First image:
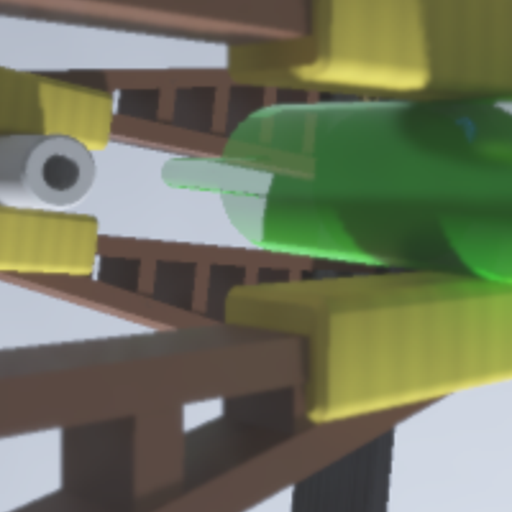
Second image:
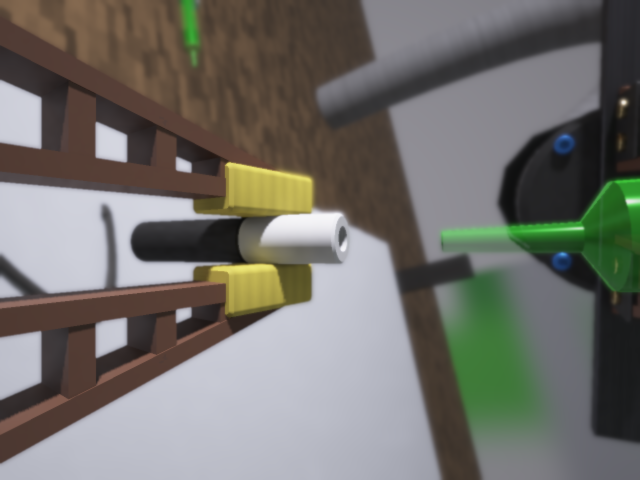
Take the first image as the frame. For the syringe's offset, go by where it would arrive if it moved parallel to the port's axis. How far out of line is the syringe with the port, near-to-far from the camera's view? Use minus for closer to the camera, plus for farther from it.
+4.1 mm
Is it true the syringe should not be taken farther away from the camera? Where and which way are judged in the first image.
Yes
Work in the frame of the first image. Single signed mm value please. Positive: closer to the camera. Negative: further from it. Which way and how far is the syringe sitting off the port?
-4.1
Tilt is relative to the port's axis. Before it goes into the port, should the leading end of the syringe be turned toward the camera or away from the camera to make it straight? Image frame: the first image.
toward
